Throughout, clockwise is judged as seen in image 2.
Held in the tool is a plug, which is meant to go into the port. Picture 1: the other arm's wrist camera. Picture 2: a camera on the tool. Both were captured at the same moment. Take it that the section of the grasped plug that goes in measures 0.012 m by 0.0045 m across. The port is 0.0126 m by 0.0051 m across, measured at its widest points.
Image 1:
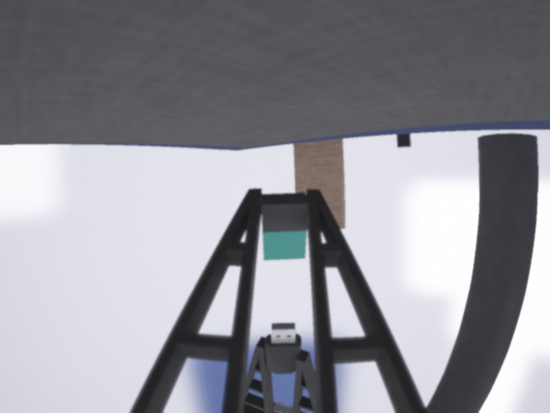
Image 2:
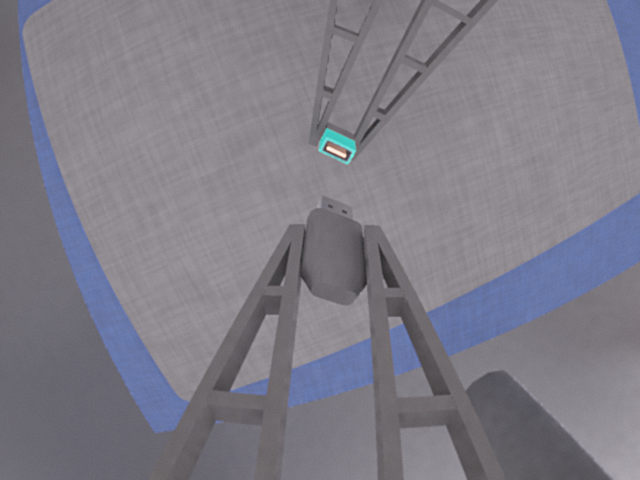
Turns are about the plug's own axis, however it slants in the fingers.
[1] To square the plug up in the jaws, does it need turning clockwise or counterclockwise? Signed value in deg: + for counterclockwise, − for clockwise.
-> 24.0
